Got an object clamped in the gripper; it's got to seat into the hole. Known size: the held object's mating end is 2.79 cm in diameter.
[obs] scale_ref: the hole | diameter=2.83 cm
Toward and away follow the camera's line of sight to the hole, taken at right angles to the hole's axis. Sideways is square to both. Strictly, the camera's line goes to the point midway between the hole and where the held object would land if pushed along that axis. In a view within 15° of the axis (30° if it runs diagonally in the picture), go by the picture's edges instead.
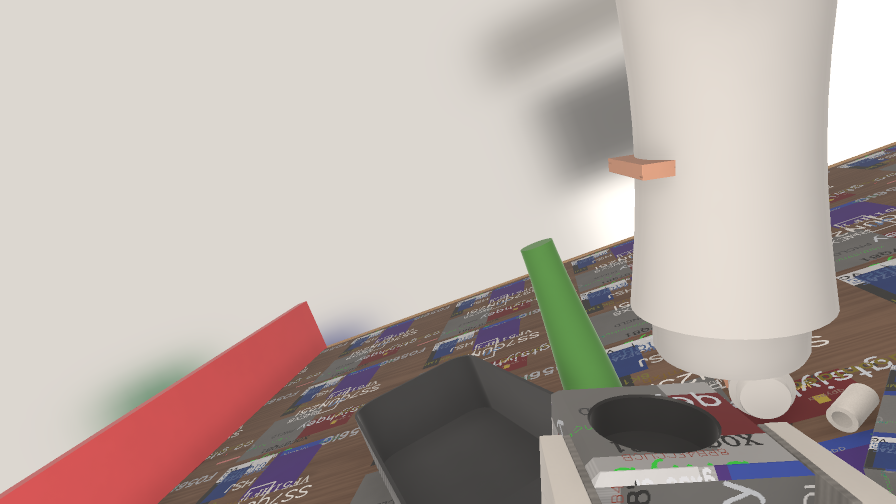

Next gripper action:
Swing the object's rear end 2° to the right and 6° away from the viewer, pivoting on its tip. Shift the object 14.8 mm to the left and 10.4 mm away from the viewer. Then guide it straight in.
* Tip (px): [727, 348]
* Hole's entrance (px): [651, 420]
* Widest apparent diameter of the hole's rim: 129 px
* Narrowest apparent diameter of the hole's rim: 55 px
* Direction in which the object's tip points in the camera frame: [0.14, 0.96, 0.24]
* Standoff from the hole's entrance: 22.6 mm
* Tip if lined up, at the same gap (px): [651, 328]
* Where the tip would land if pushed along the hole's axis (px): [725, 453]
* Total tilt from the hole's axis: 7°
